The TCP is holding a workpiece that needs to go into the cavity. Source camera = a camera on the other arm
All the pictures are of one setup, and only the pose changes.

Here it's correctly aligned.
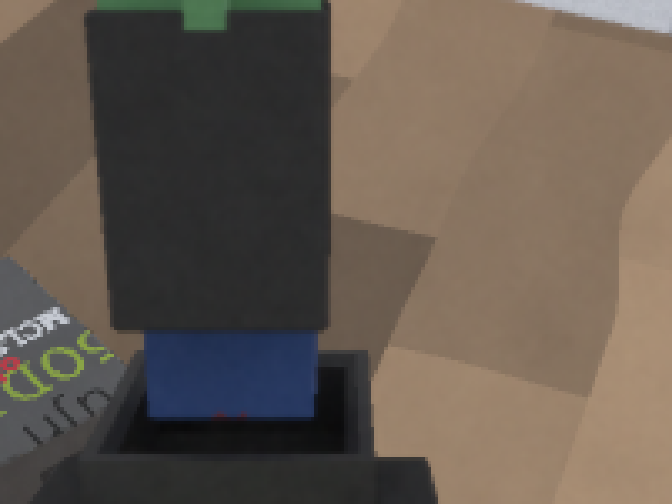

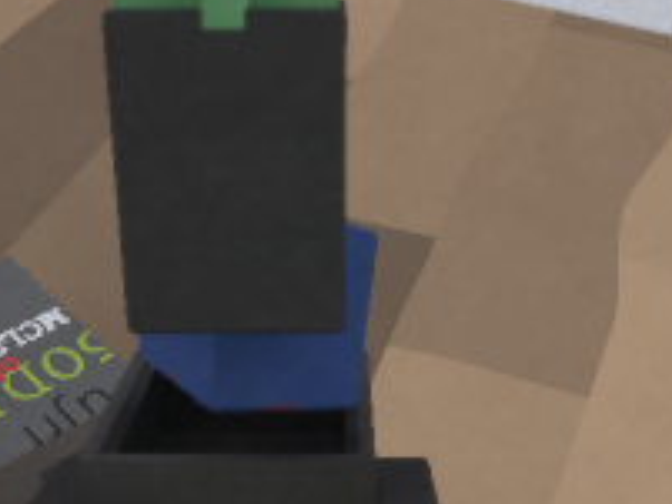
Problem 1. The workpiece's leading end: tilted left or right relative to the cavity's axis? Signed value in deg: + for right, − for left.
-8

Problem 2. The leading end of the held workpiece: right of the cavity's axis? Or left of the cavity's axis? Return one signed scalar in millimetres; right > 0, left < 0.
0

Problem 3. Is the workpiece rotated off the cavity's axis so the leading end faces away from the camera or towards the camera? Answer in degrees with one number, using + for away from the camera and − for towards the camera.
-5

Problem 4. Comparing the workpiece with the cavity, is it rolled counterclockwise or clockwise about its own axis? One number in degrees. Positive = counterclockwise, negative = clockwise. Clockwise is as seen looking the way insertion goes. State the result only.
27
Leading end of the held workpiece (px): (242, 383)
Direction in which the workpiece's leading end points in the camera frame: [-0.12, 0.94, 0.32]

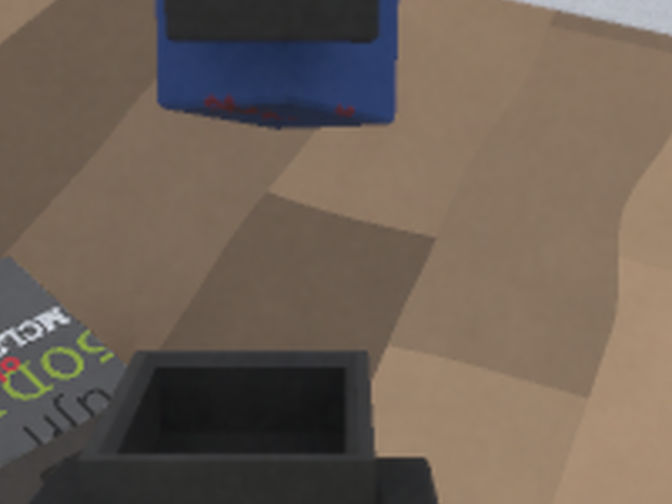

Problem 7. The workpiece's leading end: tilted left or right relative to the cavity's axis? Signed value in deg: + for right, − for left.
-2

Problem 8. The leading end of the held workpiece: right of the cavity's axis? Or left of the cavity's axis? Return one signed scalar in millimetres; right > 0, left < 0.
6

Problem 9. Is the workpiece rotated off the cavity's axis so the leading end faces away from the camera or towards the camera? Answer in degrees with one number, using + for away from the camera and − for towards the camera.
-13

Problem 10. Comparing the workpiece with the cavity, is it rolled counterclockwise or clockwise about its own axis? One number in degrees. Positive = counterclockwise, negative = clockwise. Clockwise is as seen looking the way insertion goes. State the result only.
-31
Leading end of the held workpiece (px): (280, 117)
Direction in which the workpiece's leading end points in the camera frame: [-0.02, 0.98, 0.20]

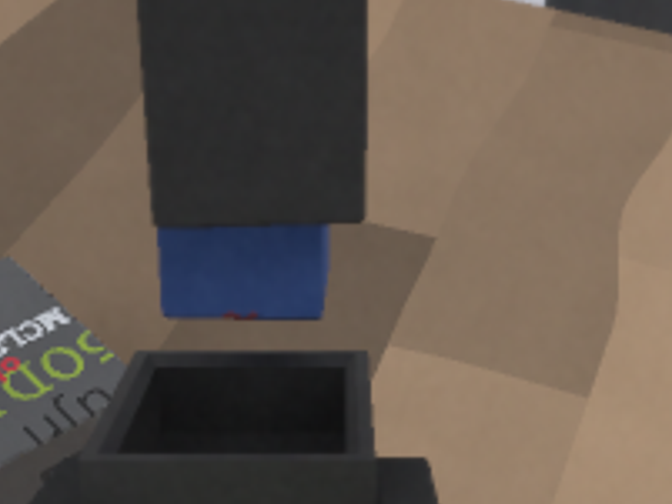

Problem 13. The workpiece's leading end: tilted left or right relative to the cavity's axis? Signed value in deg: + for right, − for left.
-1

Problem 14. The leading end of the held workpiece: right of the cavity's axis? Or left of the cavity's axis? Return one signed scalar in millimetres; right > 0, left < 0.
2

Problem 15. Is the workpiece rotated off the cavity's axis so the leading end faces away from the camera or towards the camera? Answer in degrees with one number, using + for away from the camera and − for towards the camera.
-1

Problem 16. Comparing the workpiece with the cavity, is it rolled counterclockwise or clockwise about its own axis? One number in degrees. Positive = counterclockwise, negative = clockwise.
-1
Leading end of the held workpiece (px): (252, 294)
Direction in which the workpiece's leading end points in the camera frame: [-0.01, 0.91, 0.41]

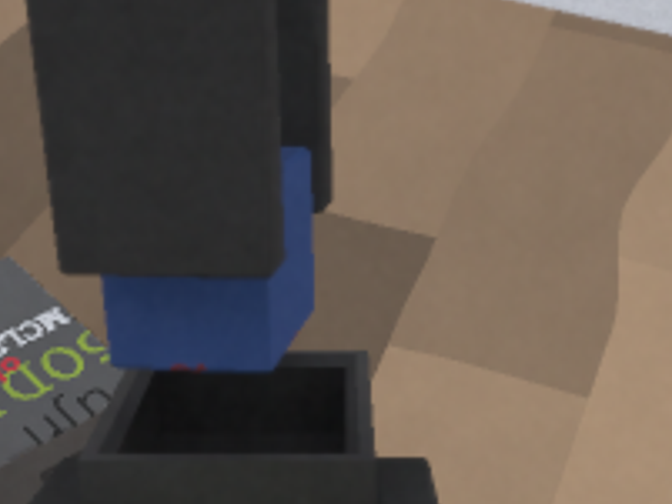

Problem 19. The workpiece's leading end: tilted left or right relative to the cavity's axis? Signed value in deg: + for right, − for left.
1

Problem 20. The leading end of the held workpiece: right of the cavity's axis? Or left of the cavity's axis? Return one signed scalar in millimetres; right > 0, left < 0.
-2

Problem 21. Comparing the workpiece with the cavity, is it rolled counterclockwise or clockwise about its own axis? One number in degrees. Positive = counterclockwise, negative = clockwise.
-10
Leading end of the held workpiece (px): (220, 339)
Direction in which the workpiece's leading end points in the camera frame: [0.02, 0.91, 0.42]
